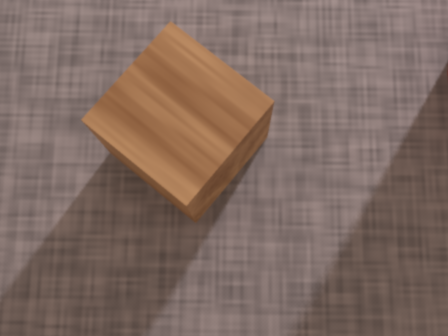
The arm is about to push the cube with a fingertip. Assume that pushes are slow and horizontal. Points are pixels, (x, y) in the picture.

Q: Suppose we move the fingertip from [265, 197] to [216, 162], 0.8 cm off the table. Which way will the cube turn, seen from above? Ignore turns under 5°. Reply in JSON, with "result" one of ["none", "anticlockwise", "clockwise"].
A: {"result": "none"}
